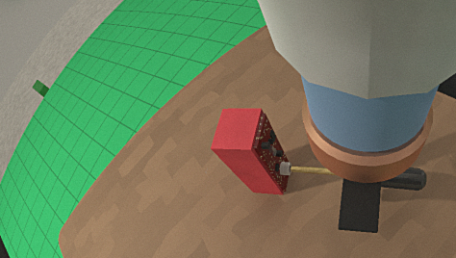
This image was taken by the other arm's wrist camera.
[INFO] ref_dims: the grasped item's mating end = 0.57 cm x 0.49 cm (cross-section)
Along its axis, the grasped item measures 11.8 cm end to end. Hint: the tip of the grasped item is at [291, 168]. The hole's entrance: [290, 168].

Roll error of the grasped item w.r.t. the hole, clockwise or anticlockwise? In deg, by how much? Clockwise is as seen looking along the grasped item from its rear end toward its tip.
Can't tell exactly from this view: probably between 49° clockwise and 23° anticlockwise. A closer look or another angle would help.

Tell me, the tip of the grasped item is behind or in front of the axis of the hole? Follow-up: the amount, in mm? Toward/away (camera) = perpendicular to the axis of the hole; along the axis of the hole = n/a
Hard to tell from this view: probably between 9.0 mm in front and 7.0 mm behind. A closer look or another angle would help.

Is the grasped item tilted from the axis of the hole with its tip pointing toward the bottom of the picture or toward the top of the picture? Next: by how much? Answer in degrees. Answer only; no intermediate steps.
0°

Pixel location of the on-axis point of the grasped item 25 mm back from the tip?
[319, 170]

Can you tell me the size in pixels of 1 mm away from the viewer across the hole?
0.3

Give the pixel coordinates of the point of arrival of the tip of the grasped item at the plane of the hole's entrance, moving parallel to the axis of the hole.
[290, 168]
